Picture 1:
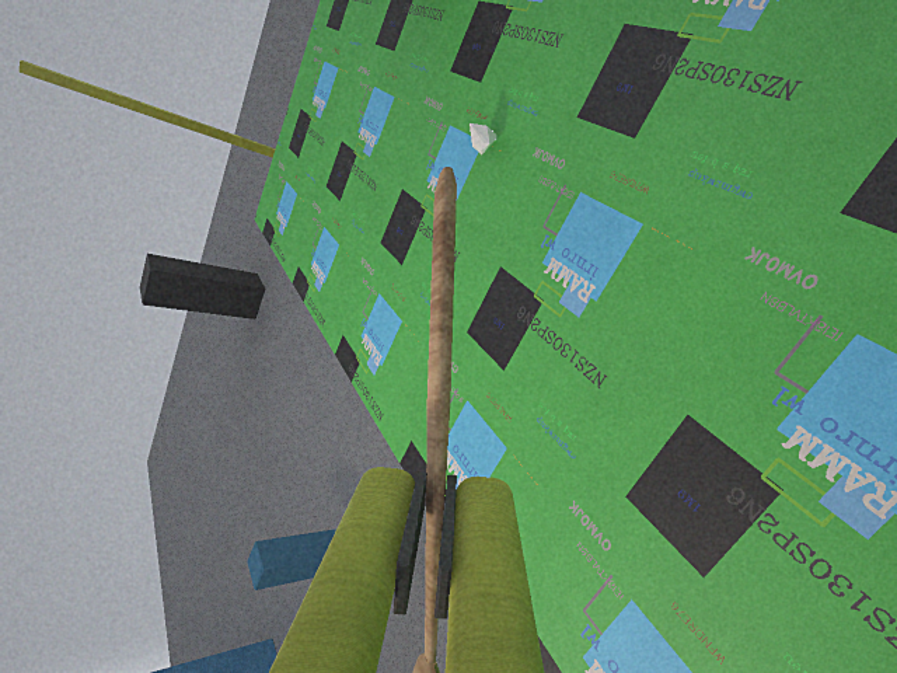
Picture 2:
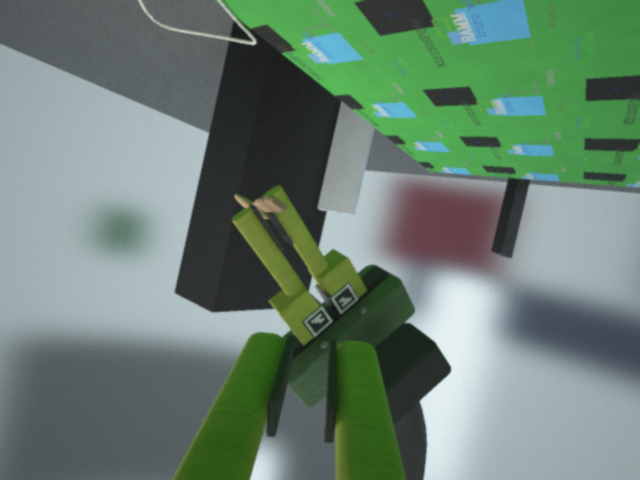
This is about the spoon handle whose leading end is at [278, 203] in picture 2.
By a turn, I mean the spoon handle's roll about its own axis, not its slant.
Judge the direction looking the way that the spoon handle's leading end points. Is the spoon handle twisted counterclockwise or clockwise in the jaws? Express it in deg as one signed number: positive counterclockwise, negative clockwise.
-19
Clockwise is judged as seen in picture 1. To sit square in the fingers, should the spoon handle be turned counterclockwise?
Yes
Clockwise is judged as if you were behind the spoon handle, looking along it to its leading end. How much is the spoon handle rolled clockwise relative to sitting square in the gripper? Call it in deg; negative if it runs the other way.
+19
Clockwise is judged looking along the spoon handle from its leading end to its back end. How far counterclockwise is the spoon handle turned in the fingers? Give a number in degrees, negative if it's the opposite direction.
+19
